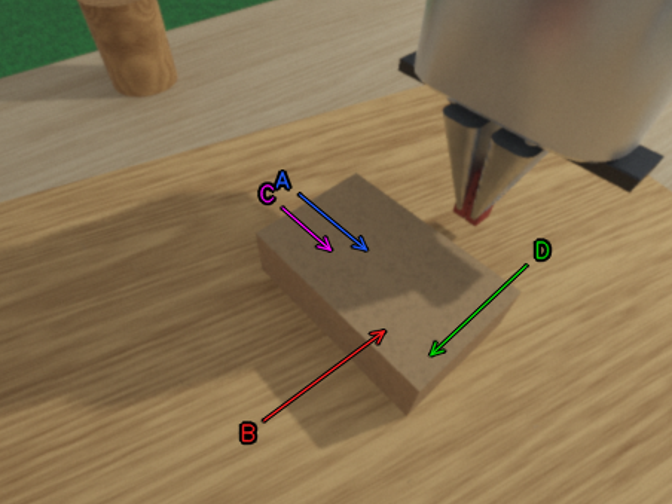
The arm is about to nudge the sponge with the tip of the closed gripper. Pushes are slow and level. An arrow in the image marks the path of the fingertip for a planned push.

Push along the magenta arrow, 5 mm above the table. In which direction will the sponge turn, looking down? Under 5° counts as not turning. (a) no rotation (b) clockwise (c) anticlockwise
a
